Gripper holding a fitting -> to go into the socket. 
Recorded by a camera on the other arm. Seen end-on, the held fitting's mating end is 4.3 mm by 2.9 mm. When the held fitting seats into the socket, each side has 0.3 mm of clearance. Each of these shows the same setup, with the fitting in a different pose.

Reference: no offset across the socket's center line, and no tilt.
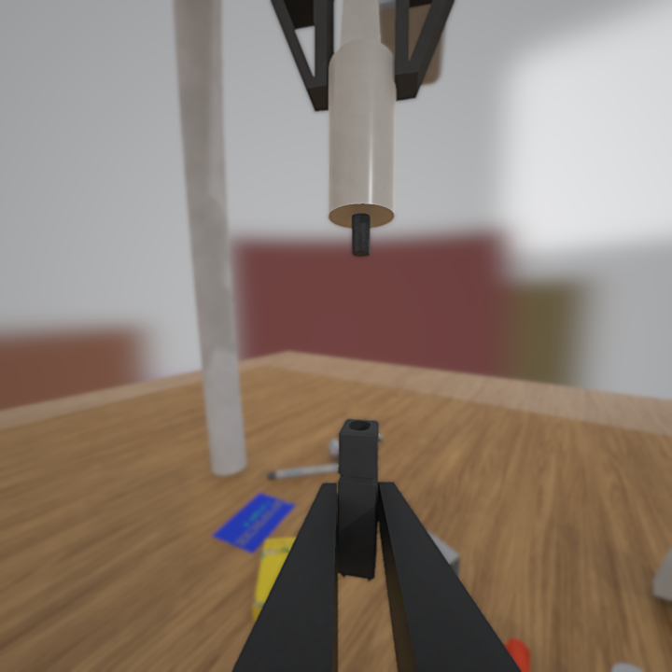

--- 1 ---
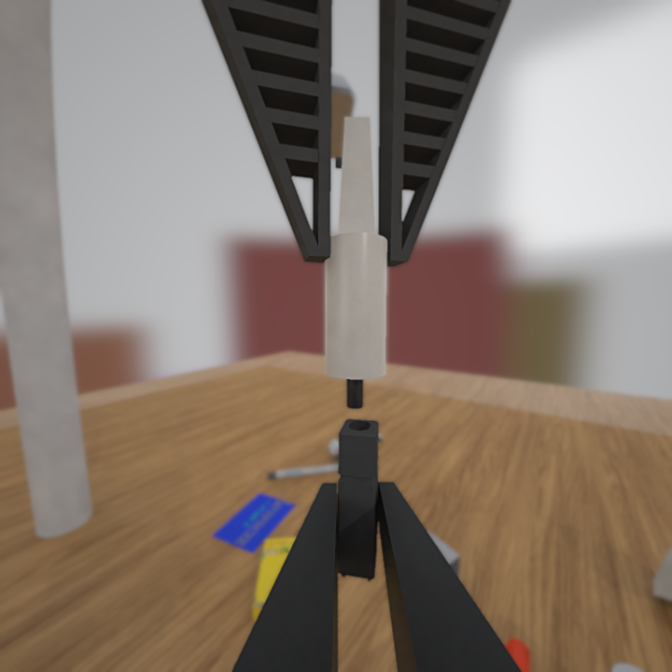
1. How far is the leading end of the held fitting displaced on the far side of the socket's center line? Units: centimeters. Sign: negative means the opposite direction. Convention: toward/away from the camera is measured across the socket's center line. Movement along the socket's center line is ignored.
0.30
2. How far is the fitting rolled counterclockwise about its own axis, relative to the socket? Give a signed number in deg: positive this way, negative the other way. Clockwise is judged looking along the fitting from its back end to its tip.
10.2
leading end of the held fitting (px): (354, 405)
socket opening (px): (359, 425)

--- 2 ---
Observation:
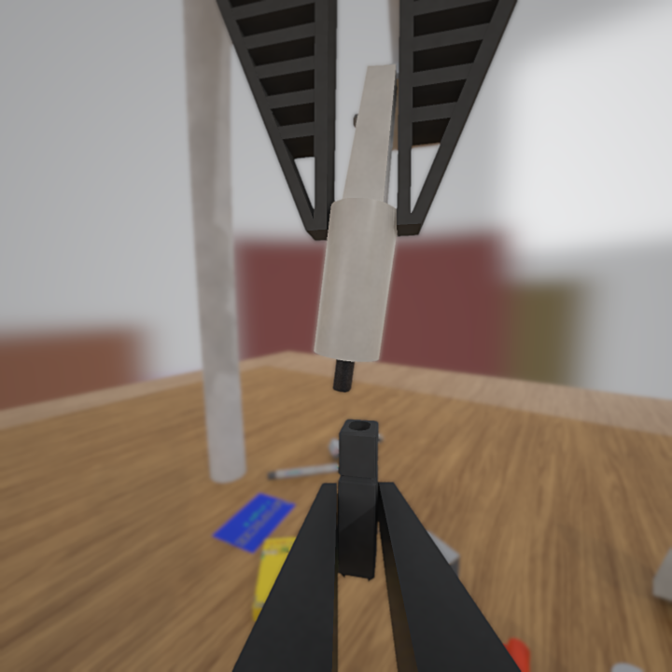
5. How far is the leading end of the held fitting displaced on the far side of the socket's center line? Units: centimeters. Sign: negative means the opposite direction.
-0.04
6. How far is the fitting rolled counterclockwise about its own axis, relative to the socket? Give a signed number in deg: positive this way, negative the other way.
-2.3
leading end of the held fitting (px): (342, 389)
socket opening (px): (359, 425)

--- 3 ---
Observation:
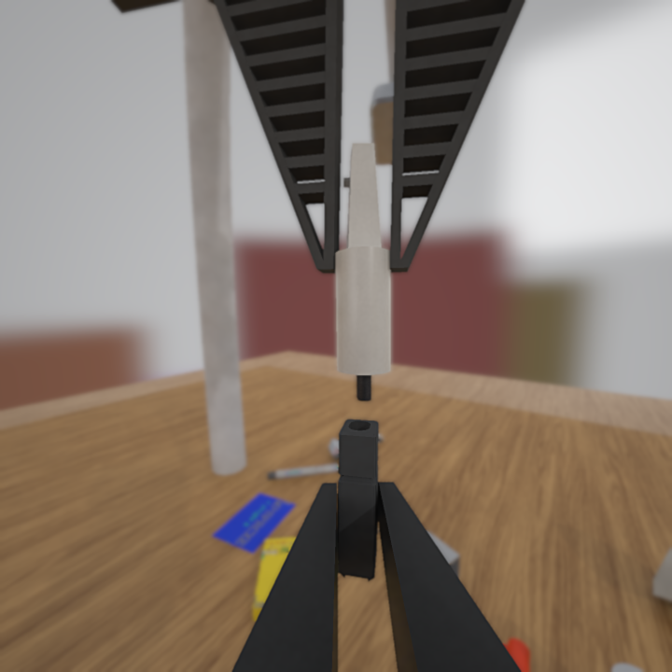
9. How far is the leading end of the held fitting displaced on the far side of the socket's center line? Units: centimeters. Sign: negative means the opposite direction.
0.98
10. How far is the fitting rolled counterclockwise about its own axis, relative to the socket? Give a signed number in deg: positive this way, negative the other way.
13.4
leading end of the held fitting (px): (364, 399)
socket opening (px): (359, 425)

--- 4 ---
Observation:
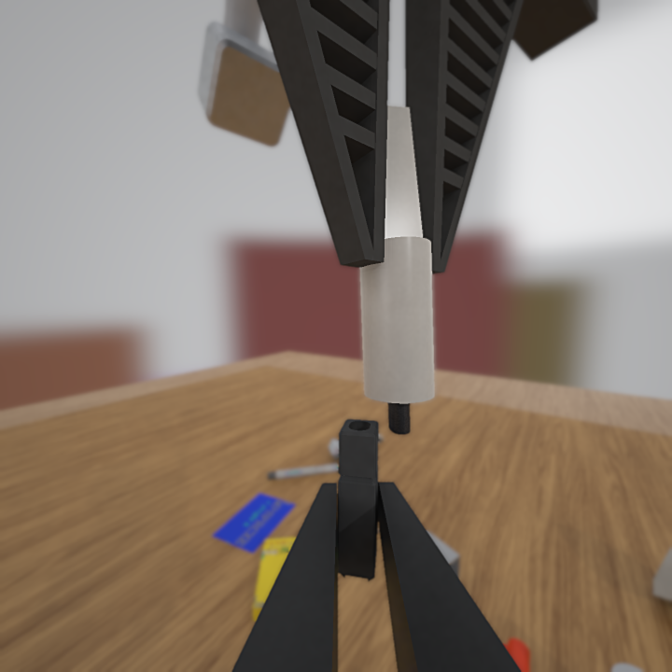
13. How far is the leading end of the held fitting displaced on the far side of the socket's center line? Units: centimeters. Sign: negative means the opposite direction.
-0.19
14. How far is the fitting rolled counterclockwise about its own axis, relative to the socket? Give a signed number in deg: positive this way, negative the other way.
21.5
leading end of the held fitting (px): (399, 430)
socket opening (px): (359, 425)

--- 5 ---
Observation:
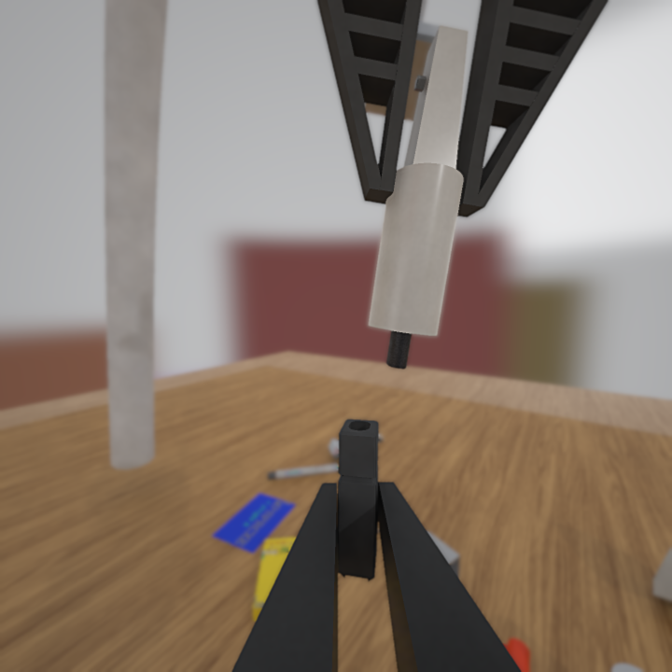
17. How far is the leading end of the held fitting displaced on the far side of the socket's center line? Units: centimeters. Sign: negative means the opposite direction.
-0.10
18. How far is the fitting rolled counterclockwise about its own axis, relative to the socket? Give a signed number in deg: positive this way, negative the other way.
14.7
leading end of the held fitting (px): (395, 366)
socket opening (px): (359, 425)
